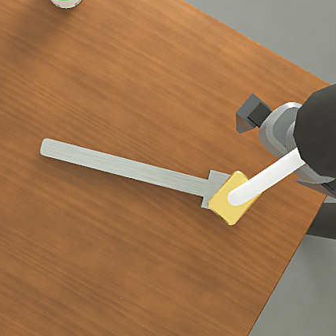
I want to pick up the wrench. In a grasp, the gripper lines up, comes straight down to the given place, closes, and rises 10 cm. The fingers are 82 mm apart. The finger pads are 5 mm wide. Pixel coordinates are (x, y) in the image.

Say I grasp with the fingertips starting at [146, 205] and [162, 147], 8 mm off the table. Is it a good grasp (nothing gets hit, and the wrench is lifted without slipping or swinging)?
Yes.
